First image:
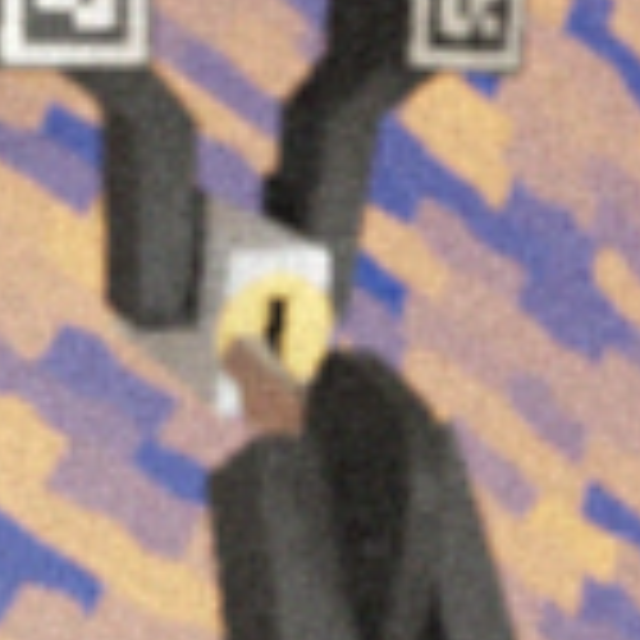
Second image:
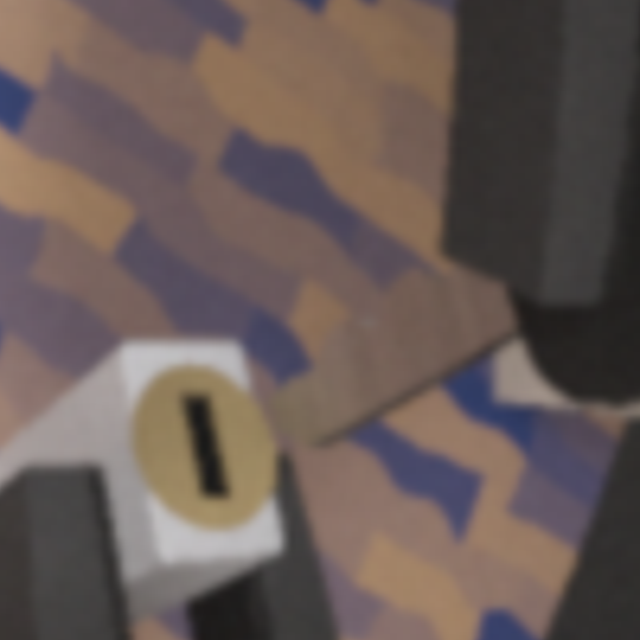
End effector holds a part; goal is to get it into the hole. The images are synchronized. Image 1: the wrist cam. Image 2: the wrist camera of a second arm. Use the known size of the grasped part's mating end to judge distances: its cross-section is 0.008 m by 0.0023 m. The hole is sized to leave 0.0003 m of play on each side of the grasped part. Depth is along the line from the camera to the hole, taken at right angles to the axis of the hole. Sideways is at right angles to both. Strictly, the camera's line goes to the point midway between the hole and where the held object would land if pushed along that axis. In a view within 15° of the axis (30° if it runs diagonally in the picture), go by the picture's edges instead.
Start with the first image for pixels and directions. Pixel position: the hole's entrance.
(274, 334)
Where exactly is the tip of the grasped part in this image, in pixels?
(232, 358)
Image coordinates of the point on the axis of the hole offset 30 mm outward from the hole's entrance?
(427, 435)
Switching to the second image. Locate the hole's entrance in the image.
(205, 446)
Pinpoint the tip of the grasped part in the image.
(281, 413)
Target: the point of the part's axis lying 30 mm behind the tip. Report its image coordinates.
(559, 242)
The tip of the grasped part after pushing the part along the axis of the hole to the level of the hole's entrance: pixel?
(264, 424)
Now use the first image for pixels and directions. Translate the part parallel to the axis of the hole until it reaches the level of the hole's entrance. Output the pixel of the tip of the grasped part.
(221, 351)
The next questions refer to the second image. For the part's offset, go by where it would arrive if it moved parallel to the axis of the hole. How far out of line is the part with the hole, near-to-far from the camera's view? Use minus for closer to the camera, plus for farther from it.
+6 mm
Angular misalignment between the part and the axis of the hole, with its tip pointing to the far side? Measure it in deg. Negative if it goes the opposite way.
-9
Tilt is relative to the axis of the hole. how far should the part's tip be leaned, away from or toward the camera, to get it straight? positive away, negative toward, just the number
+9°
